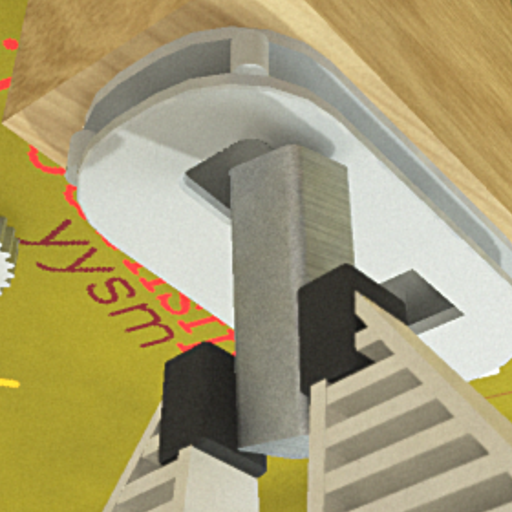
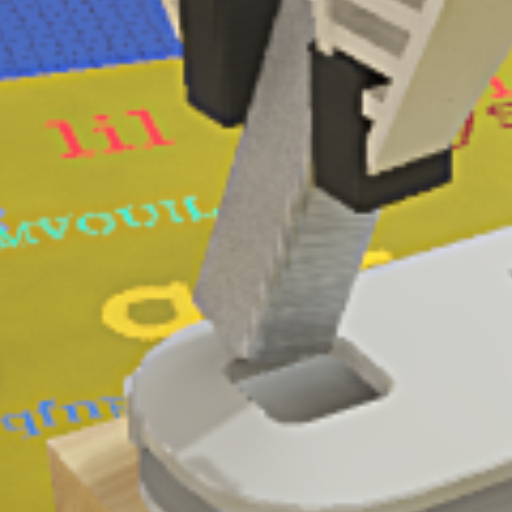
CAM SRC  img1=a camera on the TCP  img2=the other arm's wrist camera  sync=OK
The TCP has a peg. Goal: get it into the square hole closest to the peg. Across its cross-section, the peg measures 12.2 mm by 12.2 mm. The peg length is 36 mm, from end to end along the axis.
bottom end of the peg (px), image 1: x=288, y=170
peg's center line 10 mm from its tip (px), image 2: x=288, y=243
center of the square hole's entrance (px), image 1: x=245, y=185

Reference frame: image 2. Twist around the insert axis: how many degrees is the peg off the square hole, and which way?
4.8°, counterclockwise

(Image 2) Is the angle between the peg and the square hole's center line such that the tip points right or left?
left

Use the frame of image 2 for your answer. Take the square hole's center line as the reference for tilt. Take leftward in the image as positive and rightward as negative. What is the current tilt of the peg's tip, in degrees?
18.4°
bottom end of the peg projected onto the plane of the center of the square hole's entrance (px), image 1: x=288, y=155

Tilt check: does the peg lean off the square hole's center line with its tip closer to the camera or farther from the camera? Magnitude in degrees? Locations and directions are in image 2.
1.4 deg farther

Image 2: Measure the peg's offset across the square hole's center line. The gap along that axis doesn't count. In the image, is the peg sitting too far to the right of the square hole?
No
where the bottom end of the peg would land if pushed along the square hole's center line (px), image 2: x=262, y=345
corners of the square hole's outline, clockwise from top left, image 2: x=221, y=366, x=332, y=332, x=398, y=389, x=284, y=426
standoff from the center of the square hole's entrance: 2.6 mm
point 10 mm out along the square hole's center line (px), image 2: x=306, y=292
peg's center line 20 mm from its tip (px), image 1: x=296, y=316
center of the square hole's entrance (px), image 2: x=309, y=377
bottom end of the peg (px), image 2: x=261, y=324

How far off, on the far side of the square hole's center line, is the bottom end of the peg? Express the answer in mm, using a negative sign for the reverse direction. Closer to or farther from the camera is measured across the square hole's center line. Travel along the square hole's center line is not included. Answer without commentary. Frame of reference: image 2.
6.8

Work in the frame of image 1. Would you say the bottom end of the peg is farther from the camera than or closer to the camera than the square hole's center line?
closer

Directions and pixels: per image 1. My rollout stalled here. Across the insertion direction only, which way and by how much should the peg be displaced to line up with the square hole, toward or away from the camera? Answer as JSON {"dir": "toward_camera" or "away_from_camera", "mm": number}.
{"dir": "away_from_camera", "mm": 5.8}
